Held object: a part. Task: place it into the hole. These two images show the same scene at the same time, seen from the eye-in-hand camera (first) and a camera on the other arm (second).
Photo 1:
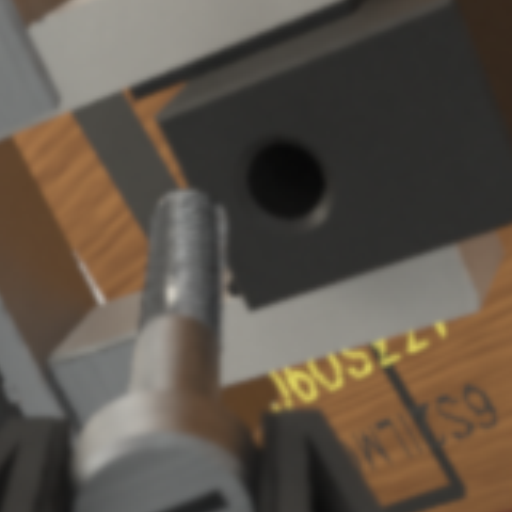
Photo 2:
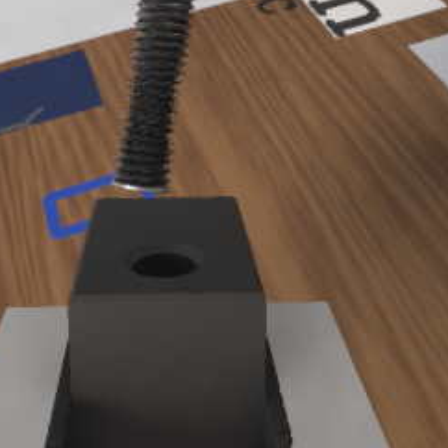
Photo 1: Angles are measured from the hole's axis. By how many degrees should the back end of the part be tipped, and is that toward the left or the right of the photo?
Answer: 16°, toward the left.

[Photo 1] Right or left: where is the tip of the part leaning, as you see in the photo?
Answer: left

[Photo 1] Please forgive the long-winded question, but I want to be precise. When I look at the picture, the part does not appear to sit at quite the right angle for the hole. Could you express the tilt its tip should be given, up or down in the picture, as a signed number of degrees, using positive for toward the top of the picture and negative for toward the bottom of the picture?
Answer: -2°

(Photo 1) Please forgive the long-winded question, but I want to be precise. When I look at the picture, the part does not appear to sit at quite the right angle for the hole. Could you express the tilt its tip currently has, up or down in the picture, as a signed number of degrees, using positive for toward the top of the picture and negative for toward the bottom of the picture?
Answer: +2°

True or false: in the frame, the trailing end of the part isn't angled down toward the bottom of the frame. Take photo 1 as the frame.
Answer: False

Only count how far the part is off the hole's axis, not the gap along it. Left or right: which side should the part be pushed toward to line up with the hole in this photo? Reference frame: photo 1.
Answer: right
